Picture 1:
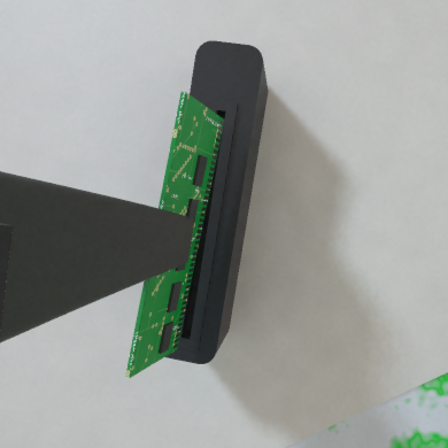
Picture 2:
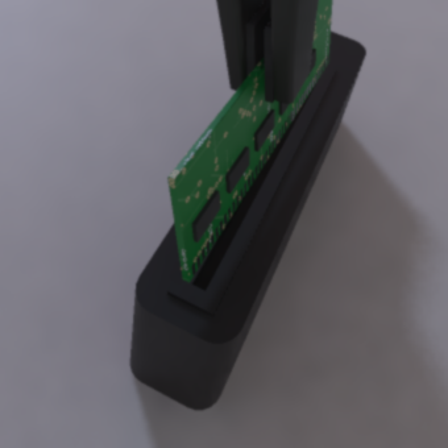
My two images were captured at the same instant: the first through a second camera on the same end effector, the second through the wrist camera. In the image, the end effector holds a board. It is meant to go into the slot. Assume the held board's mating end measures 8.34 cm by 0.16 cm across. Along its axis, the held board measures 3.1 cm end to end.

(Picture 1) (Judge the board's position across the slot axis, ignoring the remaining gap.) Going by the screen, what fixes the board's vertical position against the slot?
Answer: Bring it higher
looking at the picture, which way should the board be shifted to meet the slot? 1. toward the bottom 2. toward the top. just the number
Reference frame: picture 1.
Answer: 2
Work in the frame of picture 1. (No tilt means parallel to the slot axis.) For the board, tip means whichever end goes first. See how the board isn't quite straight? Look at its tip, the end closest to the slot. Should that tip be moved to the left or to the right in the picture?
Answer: Left
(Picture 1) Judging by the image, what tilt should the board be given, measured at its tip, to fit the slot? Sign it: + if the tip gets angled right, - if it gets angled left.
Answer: -11.1°
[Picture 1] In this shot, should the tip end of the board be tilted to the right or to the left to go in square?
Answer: It should be tilted to the left.
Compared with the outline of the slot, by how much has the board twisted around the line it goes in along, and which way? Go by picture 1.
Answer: Clockwise, 3.2°.
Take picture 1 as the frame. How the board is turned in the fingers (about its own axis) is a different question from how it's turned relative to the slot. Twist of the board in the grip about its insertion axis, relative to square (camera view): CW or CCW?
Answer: CW
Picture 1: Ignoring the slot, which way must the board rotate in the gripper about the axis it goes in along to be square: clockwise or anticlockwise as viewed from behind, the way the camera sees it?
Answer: anticlockwise
